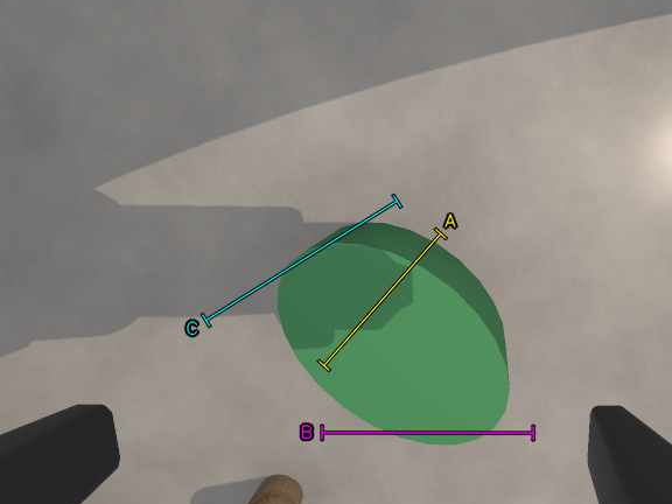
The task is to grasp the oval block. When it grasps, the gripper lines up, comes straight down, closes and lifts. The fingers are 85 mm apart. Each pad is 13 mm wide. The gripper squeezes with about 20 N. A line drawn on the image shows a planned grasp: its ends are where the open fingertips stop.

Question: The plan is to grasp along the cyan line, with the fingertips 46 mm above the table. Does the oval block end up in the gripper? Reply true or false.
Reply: false
